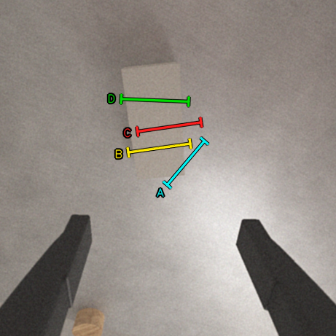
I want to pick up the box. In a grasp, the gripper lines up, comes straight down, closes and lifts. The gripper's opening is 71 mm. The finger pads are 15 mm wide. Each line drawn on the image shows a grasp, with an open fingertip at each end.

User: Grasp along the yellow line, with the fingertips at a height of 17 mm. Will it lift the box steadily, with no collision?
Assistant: Yes.
